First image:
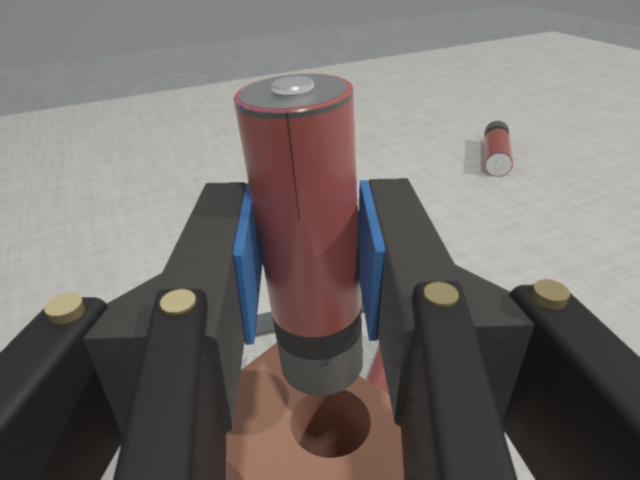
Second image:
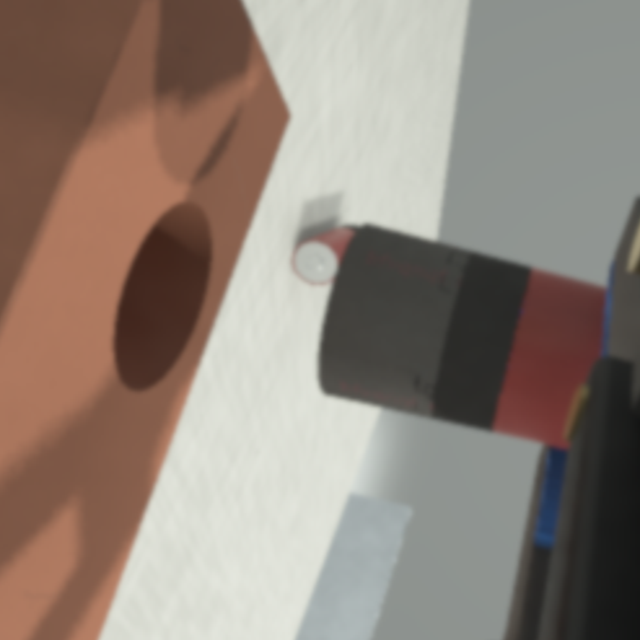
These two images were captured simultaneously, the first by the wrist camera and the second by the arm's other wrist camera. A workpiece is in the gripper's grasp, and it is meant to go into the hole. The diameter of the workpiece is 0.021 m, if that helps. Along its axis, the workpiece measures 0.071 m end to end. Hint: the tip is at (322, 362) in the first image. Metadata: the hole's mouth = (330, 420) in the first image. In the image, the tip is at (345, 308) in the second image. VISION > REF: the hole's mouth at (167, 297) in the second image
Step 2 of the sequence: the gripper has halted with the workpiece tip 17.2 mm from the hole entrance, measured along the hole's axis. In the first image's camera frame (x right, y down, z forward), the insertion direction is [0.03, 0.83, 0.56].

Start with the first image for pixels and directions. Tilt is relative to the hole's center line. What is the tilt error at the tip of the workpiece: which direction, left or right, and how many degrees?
Right, 2.5°
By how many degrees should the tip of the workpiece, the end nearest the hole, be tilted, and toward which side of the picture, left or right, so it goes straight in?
2.5° to the left
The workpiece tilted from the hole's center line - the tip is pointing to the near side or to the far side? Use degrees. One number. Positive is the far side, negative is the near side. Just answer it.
0.0
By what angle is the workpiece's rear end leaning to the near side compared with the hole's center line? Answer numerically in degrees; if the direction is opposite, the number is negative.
0.0
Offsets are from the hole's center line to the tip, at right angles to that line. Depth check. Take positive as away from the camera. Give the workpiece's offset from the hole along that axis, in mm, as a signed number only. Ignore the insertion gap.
+5.0
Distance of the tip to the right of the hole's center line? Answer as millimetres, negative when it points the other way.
-1.7
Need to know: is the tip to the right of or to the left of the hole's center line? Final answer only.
Left
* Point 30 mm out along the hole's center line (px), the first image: (328, 341)
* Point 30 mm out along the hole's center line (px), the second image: (442, 371)
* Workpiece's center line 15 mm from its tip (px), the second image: (472, 340)
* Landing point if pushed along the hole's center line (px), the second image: (189, 265)
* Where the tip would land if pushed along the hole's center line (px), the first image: (323, 404)
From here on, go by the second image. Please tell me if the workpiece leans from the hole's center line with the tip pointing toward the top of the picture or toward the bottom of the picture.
Down
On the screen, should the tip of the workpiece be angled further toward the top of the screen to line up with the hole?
Yes
